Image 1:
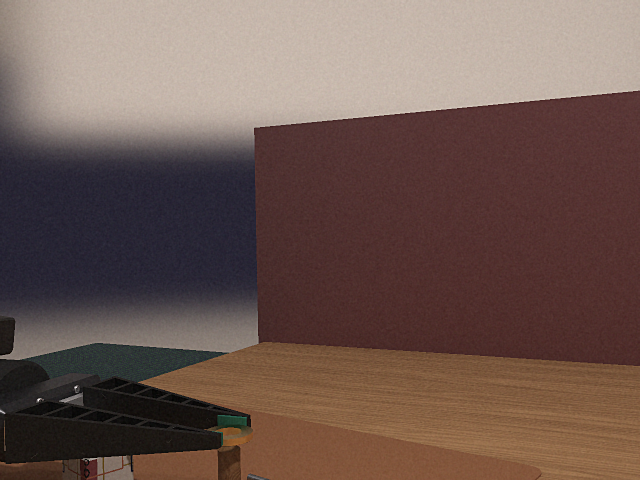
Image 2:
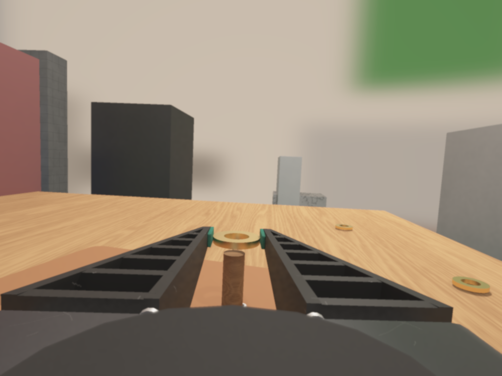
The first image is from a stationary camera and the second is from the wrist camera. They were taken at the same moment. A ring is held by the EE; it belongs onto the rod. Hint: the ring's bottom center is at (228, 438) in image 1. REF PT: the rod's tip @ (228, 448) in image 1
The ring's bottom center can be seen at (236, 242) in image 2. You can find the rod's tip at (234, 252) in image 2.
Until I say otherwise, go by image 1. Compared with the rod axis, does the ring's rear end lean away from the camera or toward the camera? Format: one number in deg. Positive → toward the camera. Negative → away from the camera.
0
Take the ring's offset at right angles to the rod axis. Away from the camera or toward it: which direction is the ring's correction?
Away from the camera.
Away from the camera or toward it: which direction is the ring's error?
Toward the camera.
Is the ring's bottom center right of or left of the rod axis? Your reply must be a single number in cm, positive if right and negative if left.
-0.01
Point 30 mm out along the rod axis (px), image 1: (227, 398)
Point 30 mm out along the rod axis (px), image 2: (236, 204)
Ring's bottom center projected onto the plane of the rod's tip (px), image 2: (235, 252)
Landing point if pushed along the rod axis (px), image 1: (228, 449)
